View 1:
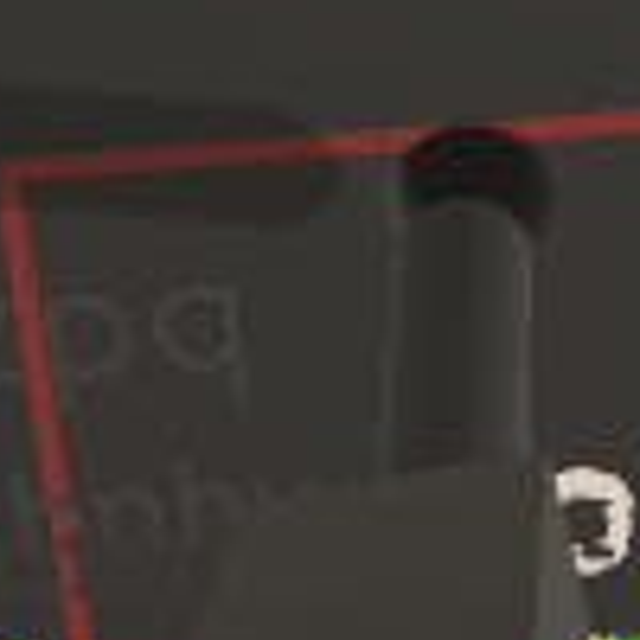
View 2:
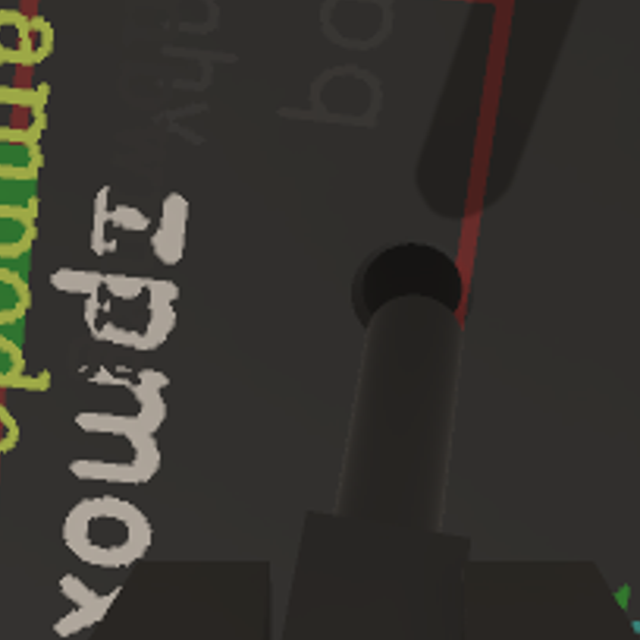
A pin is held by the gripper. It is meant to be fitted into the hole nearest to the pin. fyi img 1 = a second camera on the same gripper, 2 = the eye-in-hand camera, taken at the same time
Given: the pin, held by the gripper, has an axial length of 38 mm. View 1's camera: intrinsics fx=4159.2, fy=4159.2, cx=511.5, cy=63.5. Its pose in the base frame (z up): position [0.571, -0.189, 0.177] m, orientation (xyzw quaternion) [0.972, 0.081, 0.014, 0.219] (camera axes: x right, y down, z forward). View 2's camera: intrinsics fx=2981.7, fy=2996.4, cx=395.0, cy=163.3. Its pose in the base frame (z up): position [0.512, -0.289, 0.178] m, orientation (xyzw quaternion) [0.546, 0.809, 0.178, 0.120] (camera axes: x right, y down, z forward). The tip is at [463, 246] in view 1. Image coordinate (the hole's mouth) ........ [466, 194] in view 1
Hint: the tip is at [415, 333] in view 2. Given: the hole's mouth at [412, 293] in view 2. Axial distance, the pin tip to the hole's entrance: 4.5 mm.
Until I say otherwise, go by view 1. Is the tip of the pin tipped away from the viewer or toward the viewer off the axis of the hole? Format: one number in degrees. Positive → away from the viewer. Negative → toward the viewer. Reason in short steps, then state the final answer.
If it were straight, the pin would be seen about 28° from end-on
It's seen about 32° from end-on
Its tail end leans 32 - 28 = 4° away from the viewer, so its tip points toward the viewer
Answer: -4
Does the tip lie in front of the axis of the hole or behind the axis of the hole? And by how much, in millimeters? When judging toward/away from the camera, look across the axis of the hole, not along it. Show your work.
View 1: tip at [463, 246], hole at [466, 194]
View 2: tip at [415, 333], hole at [412, 293]
Let g be the gap along the axis, d the offset away from view 1's camera, and s the offset to the right in view 1
s ≈ 0.0 mm
In view 1 it looks 1.9 mm out along the axis: 0.46 g + 0.89 d = 1.9
In view 2 it looks 2.1 mm out along the axis: 0.46 g - 0.24 d + 0.86 s = 2.1
Solving: g = 4.5 mm, d = -0.2 mm
Answer: in front, 0.2 mm
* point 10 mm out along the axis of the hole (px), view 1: [461, 321]
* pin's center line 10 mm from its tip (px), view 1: [456, 398]
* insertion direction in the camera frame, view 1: [0.01, -0.43, 0.90]
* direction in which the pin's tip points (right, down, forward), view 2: [0.07, -0.40, 0.92]
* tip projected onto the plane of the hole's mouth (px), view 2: [415, 293]
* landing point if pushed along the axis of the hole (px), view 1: [465, 191]
